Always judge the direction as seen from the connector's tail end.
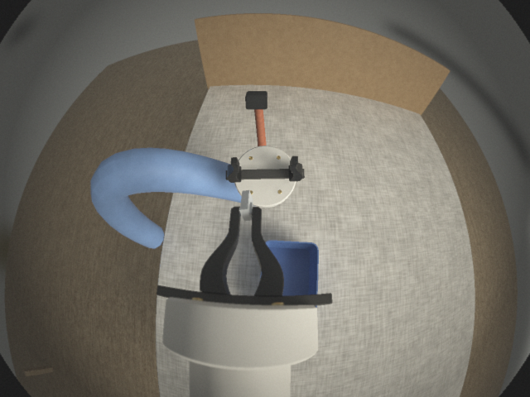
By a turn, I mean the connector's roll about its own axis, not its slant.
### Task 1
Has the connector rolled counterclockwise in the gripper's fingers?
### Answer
yes
